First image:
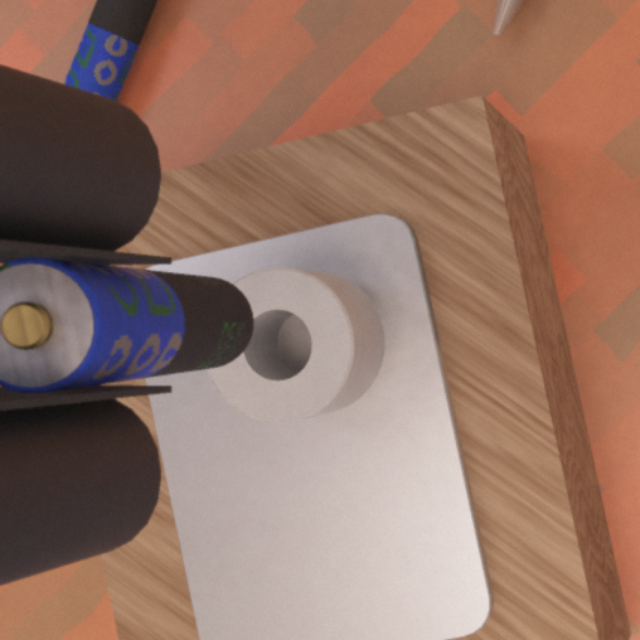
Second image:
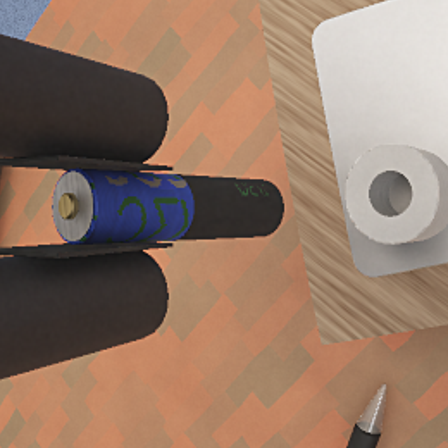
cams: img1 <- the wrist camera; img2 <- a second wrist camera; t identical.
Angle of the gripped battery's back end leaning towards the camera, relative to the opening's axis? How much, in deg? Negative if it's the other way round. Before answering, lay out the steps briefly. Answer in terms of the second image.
If it were straight, the gripped battery would be seen about 30° from end-on
It's seen about 37° from end-on
Its back end leans 37 - 30 = 7° further from the camera, so its tip points nearer to the camera
So: -7
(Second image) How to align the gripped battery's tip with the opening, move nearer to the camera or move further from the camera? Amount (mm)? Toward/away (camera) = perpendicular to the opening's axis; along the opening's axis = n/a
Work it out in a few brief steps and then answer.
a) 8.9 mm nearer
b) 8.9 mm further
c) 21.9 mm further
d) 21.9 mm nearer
The second image: tip at (262, 208), opening at (390, 193)
The first image: tip at (208, 322), opening at (277, 345)
Let g be the gap along the axis, d the offset away from the second image's camera, and s the offset downward in the second image
s ≈ 3.8 mm
In the second image it looks 23.3 mm out along the axis: 0.34 g + 0.94 d - 0.03 s = 23.3
In the first image it looks 7.4 mm out along the axis: 0.36 g - 0.93 d - 0.08 s = 7.4
Solving: g = 44.3 mm, d = 8.9 mm
So: a
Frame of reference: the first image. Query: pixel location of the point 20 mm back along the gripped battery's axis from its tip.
(144, 323)
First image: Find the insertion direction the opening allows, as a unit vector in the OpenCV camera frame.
[0.10, 0.00, 1.00]
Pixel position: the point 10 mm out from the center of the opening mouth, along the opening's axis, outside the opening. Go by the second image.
(375, 192)
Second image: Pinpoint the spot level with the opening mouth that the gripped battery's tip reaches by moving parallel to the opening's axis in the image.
(354, 208)
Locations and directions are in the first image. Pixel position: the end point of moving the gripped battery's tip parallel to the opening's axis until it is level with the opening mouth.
(335, 322)
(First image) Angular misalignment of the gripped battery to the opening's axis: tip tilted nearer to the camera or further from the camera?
Further
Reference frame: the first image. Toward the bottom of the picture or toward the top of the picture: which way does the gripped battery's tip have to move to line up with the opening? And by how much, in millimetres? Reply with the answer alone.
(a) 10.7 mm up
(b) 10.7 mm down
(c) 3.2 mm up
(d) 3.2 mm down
d
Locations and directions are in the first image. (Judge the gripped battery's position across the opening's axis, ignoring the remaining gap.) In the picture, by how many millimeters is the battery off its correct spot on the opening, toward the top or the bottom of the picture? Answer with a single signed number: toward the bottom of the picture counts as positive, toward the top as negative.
-3.2 mm
